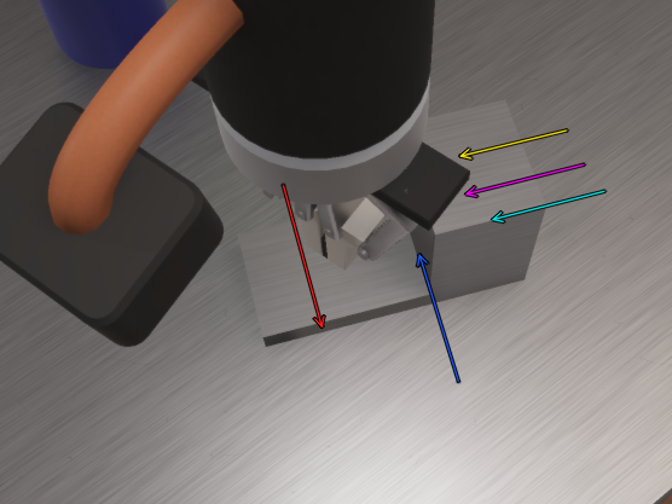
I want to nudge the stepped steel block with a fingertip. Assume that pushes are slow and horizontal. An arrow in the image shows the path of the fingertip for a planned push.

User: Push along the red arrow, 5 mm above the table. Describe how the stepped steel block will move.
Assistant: It slides, and turns counterclockwise by about 45° (seen from above).
